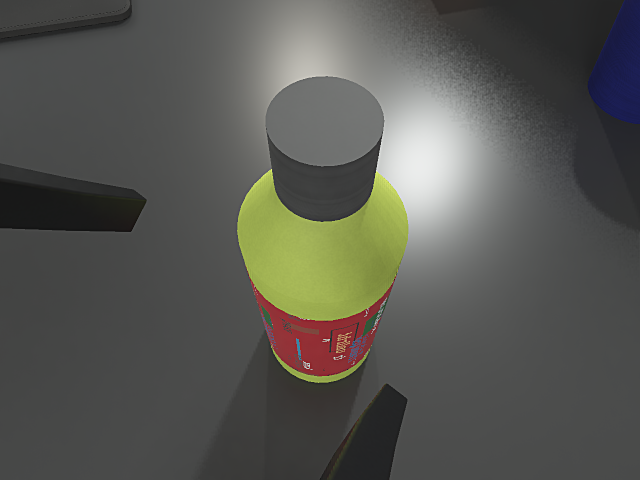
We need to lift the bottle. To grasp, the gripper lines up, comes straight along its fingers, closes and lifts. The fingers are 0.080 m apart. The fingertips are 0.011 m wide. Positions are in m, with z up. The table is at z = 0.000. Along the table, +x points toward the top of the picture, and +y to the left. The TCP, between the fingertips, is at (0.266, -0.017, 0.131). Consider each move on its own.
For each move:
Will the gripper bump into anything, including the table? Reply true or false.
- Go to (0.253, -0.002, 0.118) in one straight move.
false
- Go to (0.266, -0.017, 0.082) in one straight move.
false
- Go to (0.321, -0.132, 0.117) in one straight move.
true
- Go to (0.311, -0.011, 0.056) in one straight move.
true
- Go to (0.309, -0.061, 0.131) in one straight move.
false
